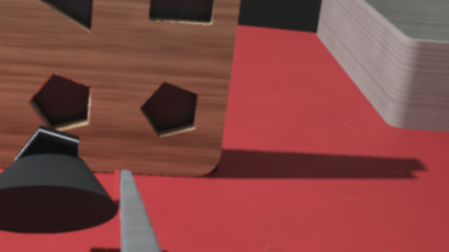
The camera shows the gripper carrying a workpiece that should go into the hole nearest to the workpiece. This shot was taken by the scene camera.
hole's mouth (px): x=62, y=104
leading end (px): x=51, y=153
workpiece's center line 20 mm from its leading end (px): x=47, y=175
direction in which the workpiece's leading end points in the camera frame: [-0.08, -0.28, 0.96]
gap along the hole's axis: 70 mm
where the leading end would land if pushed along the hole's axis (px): x=62, y=92
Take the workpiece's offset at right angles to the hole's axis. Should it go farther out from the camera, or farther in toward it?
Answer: Farther out from the camera, 7 mm.
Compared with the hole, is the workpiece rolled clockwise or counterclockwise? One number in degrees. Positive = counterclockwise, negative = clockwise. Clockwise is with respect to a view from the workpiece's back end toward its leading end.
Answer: 3
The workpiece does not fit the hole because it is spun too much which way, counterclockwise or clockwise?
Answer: counterclockwise
